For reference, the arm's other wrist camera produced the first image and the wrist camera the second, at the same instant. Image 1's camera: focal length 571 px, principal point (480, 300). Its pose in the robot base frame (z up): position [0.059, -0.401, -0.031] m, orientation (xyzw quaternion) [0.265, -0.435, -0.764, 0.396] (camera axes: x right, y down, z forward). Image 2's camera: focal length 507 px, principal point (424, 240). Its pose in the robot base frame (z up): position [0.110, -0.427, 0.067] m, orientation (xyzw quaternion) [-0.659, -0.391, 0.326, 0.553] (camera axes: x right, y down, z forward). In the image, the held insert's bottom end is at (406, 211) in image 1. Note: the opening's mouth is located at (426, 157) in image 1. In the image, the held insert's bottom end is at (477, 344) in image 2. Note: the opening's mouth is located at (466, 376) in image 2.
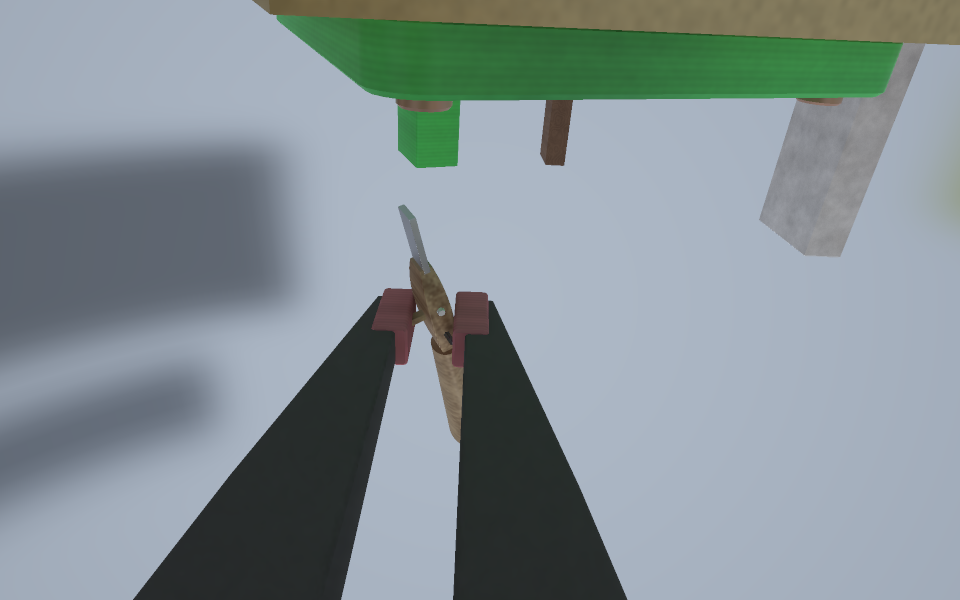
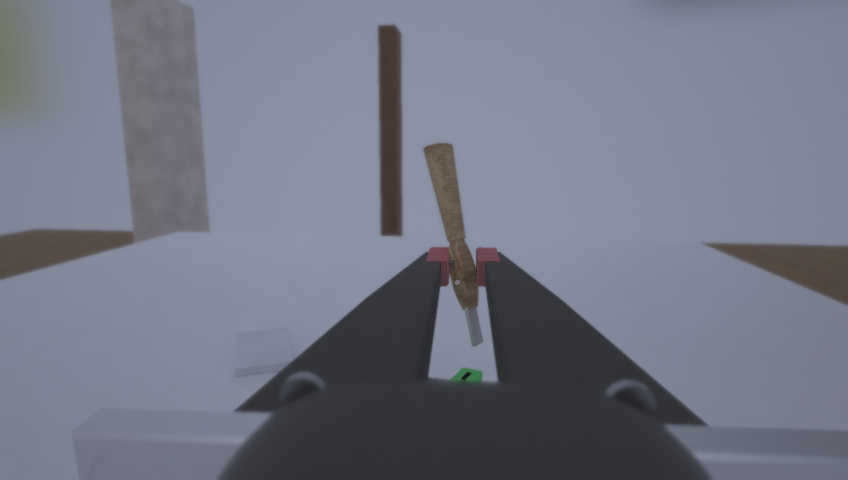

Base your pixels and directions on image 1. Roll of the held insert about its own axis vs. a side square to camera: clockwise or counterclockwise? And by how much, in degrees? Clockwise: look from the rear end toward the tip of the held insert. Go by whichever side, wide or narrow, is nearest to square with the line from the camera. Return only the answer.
Clockwise, 13.2 degrees
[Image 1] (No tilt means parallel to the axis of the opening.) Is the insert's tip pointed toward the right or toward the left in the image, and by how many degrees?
Toward the left, 13.4°
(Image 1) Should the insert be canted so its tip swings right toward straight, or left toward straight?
Right
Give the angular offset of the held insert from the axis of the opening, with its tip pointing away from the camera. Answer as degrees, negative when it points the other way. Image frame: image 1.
-11.7
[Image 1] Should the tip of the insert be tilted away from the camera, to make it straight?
Yes
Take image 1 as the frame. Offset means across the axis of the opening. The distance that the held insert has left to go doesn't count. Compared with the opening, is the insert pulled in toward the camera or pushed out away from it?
Pushed out
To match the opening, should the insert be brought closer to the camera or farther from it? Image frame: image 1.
Closer
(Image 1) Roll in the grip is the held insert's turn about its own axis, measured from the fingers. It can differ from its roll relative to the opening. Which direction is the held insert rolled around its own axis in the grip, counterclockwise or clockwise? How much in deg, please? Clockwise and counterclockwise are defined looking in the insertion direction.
Clockwise, 27.8 degrees
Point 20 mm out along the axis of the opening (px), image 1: (425, 263)
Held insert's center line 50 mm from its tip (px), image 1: (456, 388)
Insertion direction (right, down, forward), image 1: [0.06, -0.87, -0.48]
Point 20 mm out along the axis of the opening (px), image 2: (467, 317)
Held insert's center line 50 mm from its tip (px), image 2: (447, 193)
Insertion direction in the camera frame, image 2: [0.00, 0.98, 0.18]
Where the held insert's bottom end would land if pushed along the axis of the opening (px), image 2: (477, 374)
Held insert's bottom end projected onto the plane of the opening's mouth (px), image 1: (406, 154)
